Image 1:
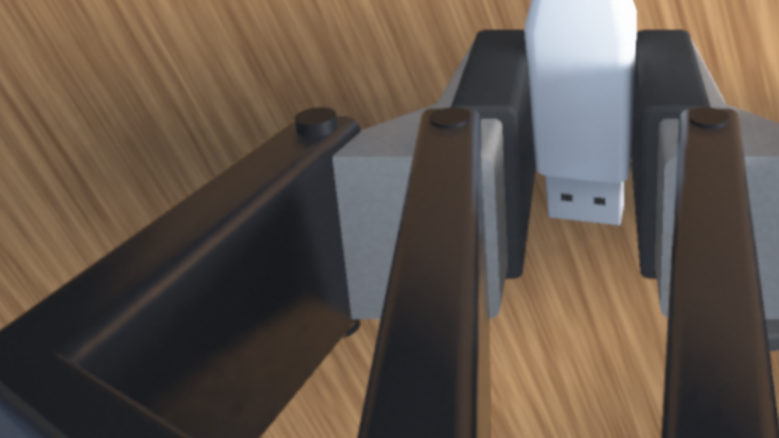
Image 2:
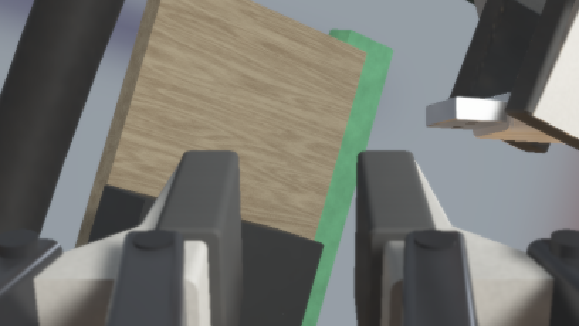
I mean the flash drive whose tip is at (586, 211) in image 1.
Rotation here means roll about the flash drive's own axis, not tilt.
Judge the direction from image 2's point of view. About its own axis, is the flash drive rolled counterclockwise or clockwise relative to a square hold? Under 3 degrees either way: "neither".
counterclockwise
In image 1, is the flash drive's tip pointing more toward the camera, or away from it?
away
